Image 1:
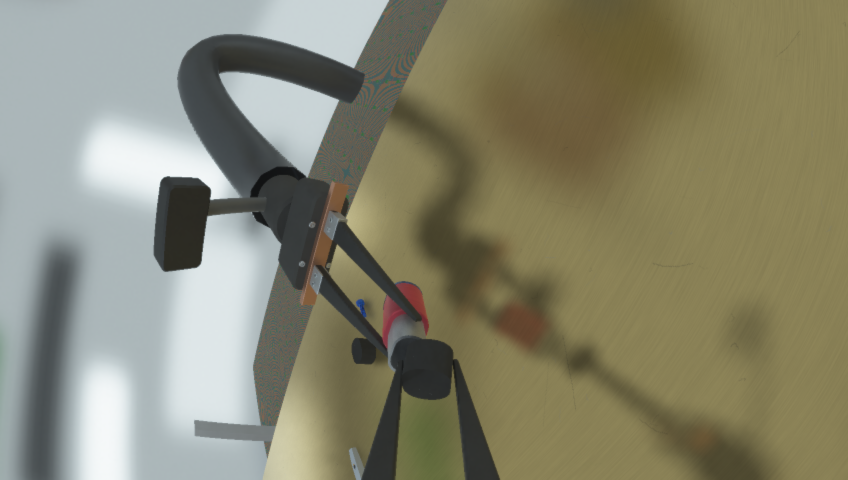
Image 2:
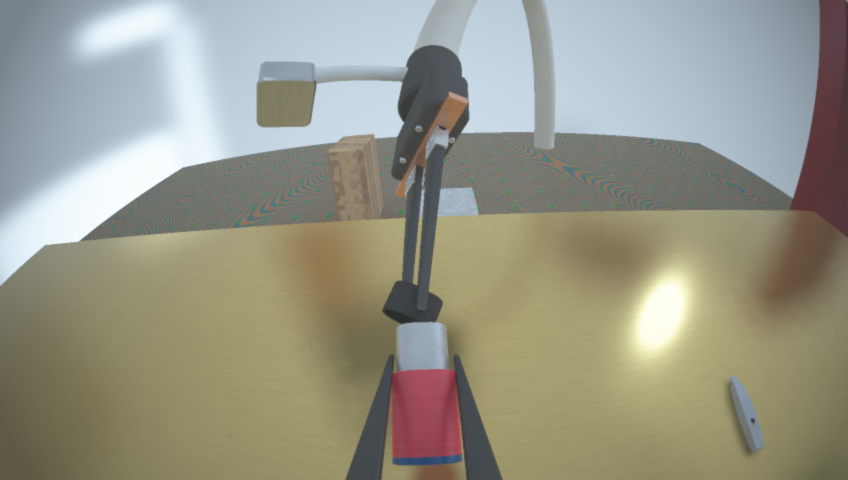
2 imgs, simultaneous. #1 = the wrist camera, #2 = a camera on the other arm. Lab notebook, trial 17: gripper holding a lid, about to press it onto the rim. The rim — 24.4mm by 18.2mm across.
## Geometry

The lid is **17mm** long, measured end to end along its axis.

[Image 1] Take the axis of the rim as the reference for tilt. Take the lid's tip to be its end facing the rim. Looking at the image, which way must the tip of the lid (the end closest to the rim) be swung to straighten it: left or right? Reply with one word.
left

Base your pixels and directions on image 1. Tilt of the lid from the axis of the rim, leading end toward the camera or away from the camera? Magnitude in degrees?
20° toward

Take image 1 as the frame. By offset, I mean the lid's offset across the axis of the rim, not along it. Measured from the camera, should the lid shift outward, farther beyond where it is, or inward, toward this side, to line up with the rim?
Outward

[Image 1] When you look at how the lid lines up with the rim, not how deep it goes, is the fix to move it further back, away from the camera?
Yes

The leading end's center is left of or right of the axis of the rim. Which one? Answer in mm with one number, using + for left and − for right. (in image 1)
-10.8

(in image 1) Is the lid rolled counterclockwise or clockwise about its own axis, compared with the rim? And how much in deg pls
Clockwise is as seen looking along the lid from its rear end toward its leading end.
20° counterclockwise
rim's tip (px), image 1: (407, 355)
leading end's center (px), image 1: (430, 356)
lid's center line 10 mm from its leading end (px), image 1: (427, 373)
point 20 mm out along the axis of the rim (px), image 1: (410, 380)
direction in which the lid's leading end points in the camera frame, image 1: [0.12, -0.58, 0.81]
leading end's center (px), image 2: (406, 321)
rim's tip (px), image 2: (421, 328)
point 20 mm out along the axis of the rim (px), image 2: (419, 292)
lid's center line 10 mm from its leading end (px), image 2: (413, 304)
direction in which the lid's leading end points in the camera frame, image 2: [-0.37, 0.80, -0.47]
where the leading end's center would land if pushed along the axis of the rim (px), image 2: (407, 334)
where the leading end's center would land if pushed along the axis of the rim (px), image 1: (428, 348)

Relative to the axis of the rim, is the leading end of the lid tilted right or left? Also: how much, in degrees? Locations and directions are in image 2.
24° left
